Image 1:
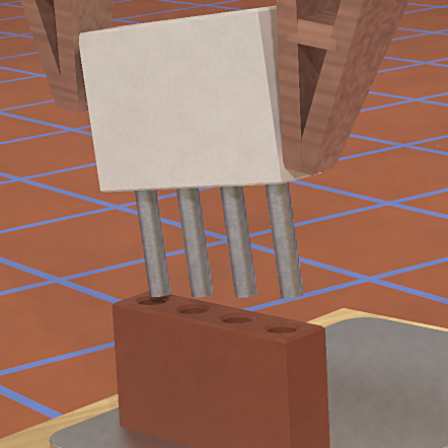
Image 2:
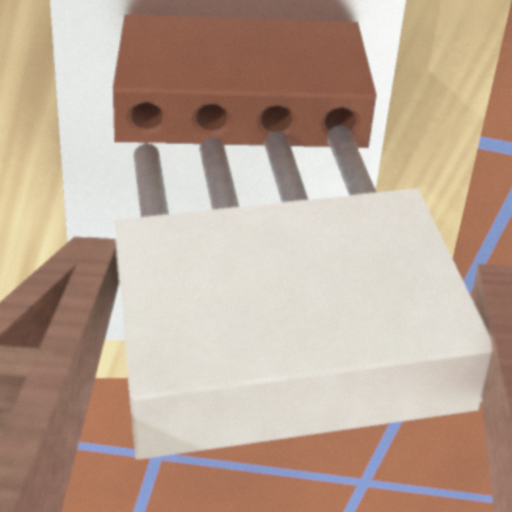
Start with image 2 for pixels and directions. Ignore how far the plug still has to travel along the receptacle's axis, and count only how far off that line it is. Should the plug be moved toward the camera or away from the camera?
toward the camera
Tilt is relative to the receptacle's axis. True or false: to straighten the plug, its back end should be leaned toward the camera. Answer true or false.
true
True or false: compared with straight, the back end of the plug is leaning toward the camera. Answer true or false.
false
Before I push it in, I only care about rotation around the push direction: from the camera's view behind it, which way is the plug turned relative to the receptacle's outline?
Counterclockwise
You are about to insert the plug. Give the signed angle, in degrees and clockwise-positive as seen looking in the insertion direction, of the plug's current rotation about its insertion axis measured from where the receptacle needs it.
-2°
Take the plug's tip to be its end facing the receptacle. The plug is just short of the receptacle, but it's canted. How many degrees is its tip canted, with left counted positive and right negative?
+8°
